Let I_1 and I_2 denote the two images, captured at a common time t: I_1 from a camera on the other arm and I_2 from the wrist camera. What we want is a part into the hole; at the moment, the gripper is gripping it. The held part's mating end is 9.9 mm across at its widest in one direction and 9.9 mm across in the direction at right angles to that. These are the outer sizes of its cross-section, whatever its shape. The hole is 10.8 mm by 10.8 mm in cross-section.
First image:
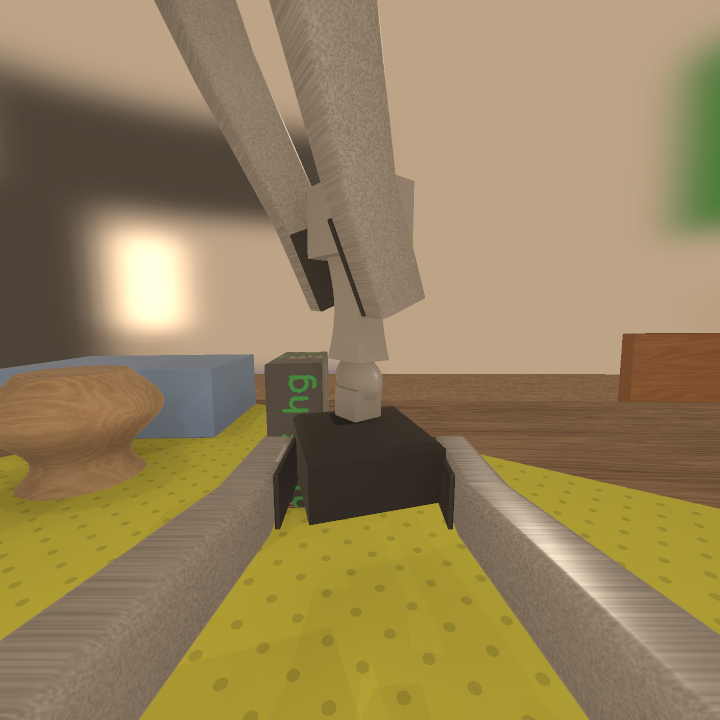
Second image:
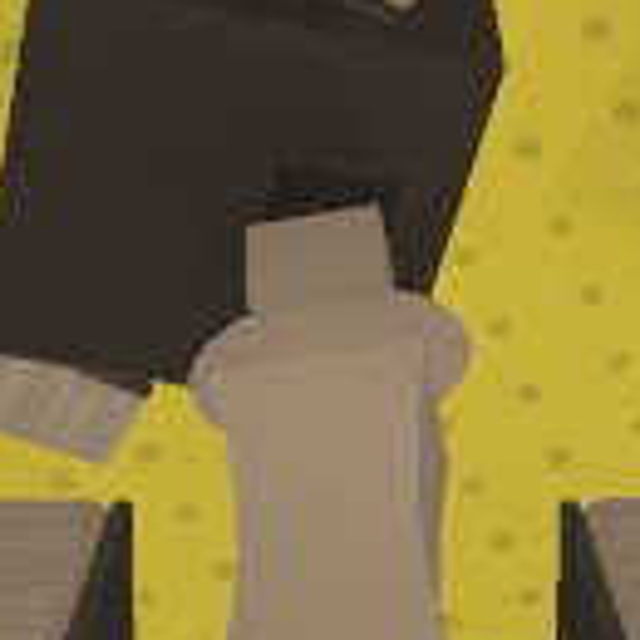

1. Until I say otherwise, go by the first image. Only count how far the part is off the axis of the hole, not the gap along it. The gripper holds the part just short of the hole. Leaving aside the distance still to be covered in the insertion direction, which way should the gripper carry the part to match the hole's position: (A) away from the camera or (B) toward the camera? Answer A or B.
B

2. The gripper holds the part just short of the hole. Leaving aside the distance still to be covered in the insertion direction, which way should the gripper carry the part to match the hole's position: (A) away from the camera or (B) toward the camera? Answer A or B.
B

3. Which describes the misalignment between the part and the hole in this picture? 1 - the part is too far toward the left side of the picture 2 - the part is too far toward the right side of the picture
2

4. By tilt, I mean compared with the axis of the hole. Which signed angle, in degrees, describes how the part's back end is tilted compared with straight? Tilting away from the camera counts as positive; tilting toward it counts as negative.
+2.1°

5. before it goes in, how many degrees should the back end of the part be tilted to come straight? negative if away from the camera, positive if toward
+2.1°

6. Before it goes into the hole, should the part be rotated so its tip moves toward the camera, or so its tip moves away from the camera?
It should be rotated so its tip moves away from the camera.
